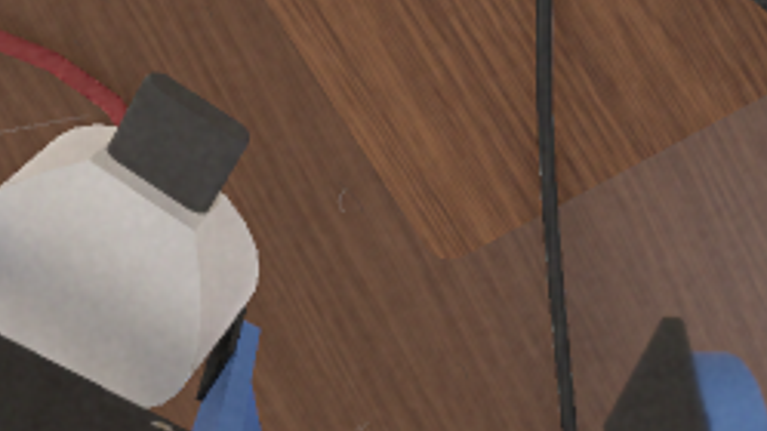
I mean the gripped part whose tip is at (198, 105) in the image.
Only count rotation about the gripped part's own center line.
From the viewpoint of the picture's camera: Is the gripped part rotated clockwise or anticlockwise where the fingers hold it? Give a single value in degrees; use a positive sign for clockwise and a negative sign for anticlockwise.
12
